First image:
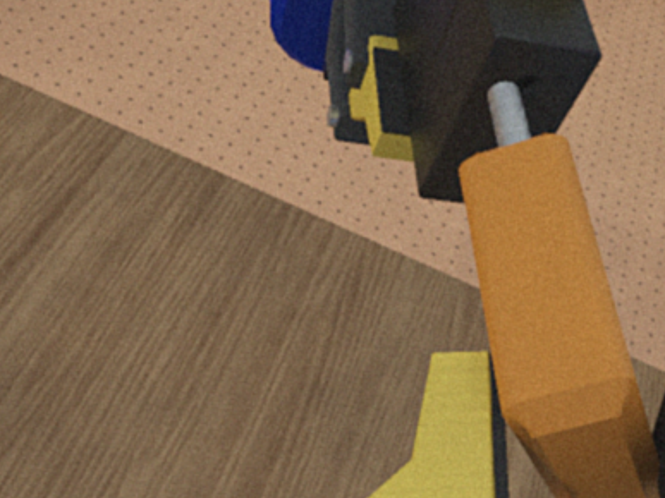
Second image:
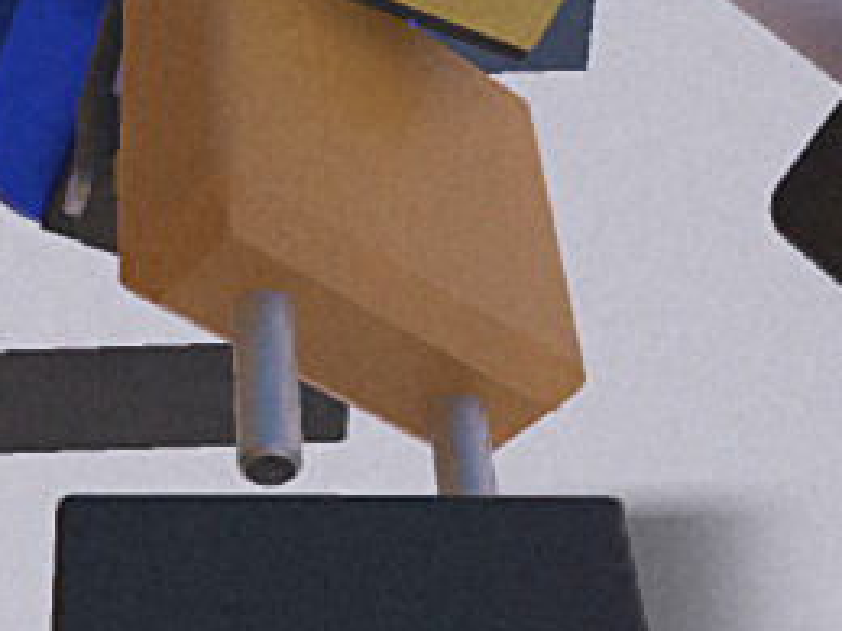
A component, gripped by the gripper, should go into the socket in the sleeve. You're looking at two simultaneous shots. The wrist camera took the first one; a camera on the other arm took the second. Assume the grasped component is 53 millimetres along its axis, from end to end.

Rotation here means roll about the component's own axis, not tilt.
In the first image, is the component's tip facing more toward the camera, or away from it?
Away
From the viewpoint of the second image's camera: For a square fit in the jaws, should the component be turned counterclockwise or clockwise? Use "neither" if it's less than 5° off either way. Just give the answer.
Counterclockwise
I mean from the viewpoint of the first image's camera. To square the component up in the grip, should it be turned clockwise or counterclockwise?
Clockwise
